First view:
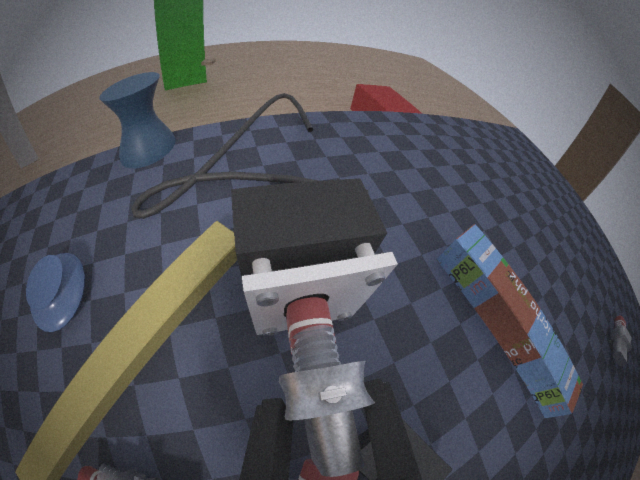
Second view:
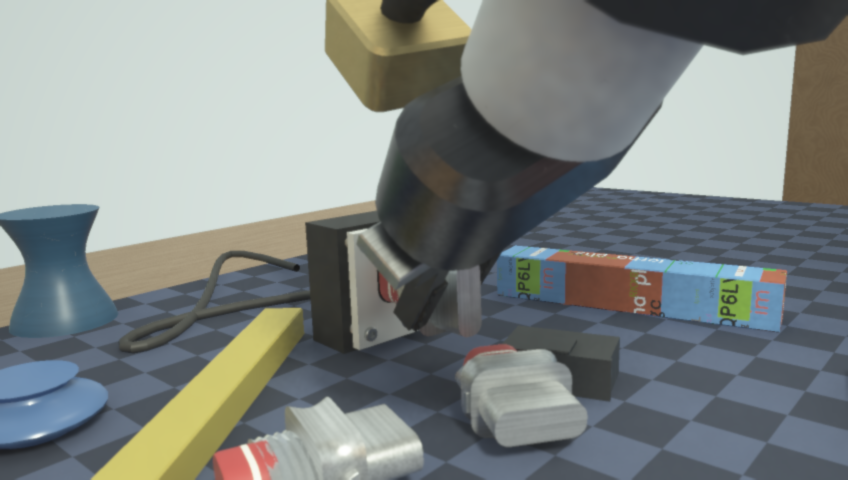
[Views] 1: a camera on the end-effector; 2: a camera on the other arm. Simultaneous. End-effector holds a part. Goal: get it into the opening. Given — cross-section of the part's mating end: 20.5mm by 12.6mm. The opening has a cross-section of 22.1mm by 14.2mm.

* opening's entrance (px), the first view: [305, 307]
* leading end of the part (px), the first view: [305, 309]
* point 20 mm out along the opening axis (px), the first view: [321, 367]
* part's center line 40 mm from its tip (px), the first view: [329, 434]
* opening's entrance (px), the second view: [390, 276]
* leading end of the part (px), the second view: [391, 277]
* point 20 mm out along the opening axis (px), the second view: [423, 285]
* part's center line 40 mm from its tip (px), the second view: [453, 294]
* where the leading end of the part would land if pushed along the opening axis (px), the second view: [390, 277]
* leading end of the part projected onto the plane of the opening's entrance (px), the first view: [305, 307]
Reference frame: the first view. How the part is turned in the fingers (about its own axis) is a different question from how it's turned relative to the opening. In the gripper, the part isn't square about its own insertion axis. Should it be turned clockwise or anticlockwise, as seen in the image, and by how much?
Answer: anticlockwise, 19°
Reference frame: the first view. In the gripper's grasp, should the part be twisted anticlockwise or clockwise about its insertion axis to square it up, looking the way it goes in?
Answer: Anticlockwise
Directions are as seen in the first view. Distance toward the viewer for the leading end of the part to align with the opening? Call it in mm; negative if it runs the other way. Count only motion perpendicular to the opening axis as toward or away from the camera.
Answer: 0.0
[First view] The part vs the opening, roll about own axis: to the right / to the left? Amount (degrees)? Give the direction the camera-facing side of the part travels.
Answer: 0 degrees
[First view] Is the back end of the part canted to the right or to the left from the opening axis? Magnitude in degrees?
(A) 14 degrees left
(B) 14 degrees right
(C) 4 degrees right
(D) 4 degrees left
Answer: D
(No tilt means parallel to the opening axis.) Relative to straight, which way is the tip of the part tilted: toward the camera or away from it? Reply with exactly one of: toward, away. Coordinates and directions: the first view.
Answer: away
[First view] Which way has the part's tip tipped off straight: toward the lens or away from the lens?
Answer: Away from the lens, by 3°.
